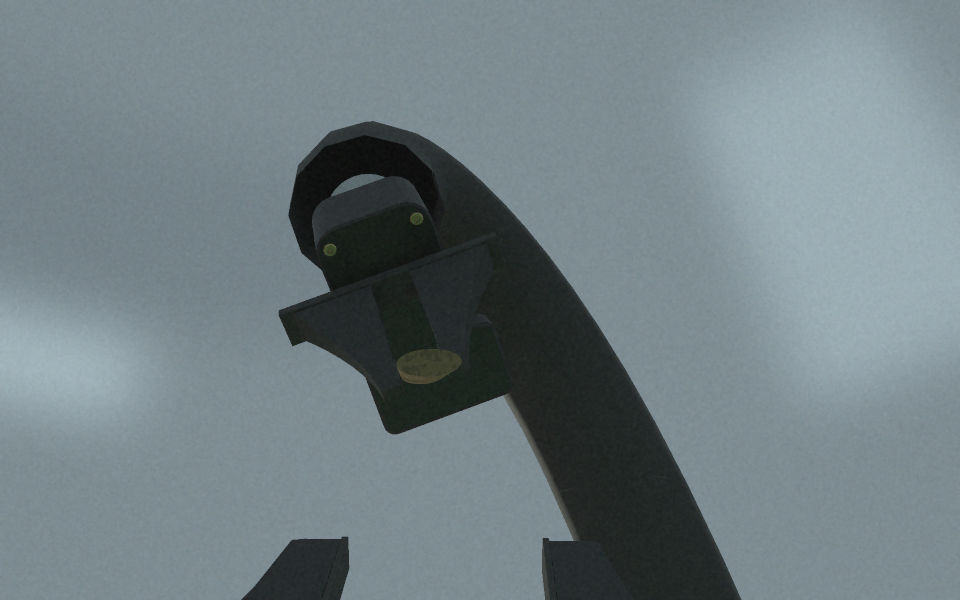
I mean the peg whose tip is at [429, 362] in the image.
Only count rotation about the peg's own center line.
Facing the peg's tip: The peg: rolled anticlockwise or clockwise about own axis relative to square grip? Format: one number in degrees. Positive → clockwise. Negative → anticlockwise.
18

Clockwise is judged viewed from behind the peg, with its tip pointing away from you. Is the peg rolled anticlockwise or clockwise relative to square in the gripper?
Anticlockwise
